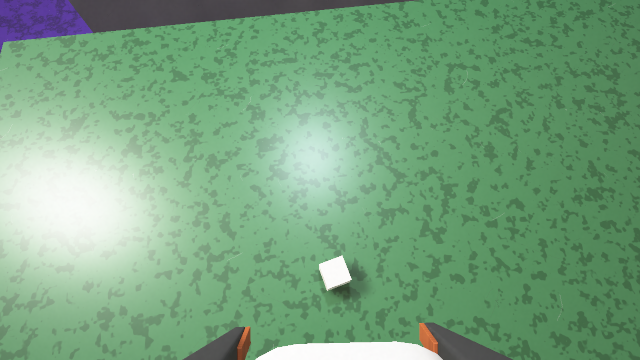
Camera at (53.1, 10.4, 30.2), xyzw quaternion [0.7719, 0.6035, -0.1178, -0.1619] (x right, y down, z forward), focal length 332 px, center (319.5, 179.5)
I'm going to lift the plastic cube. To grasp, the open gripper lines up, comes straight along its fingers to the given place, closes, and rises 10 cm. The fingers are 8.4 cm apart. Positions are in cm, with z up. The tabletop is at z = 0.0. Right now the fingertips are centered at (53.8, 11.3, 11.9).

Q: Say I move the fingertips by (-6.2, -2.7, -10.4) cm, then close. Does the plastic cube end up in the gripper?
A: No

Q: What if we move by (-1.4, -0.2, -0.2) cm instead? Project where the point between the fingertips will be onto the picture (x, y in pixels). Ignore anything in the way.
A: (323, 304)

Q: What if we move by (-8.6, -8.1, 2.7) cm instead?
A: (136, 192)
